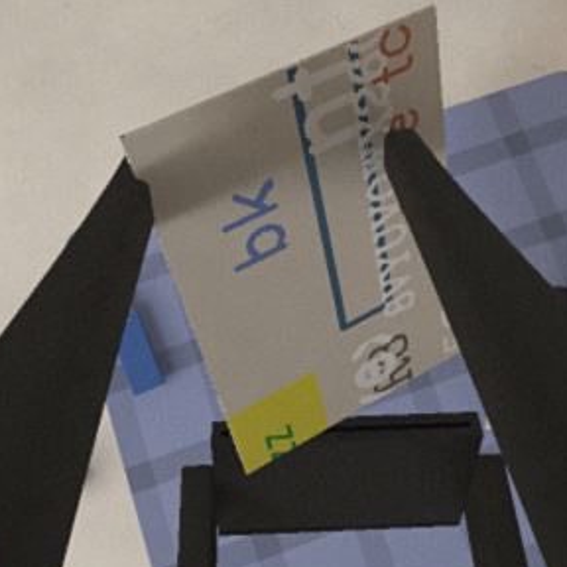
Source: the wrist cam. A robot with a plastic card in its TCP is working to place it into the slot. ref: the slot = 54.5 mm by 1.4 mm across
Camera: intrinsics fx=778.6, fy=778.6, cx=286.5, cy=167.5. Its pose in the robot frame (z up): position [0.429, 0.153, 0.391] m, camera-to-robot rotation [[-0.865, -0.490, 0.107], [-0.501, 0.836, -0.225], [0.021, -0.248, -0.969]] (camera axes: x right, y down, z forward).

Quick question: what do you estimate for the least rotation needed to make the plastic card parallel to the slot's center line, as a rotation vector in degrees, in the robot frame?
[4, -7, -7]
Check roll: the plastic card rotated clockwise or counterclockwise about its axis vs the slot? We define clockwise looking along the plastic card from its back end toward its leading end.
Counterclockwise
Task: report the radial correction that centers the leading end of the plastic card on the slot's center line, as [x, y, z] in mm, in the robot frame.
[1.3, 2.1, 0.9]
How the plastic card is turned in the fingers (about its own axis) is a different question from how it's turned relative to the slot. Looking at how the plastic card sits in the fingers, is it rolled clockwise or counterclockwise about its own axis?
Counterclockwise
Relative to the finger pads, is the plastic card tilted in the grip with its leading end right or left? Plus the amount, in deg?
Right, 9°
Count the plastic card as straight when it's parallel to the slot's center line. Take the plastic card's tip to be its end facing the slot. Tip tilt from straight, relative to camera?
2° away from the camera.
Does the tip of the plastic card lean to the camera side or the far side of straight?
It leans to the far side, by 2°.
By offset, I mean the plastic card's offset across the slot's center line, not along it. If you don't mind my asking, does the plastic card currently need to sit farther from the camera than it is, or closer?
closer
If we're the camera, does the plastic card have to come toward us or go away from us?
toward us
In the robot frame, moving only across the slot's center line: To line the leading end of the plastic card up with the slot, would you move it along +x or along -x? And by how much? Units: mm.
+x, 1.3 mm
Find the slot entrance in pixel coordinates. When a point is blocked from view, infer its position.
[346, 427]
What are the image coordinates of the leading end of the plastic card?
[357, 409]
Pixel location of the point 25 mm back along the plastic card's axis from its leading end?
[341, 333]
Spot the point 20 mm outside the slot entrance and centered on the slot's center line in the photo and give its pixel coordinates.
[352, 368]
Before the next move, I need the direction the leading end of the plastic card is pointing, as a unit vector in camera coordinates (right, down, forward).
[0.18, 0.78, 0.59]
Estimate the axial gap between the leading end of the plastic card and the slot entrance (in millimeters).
4.5 mm
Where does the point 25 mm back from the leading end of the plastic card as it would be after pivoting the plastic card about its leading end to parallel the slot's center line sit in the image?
[365, 331]
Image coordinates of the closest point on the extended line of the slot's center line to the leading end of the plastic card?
[348, 415]
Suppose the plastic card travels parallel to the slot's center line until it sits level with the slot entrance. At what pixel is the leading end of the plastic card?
[356, 422]
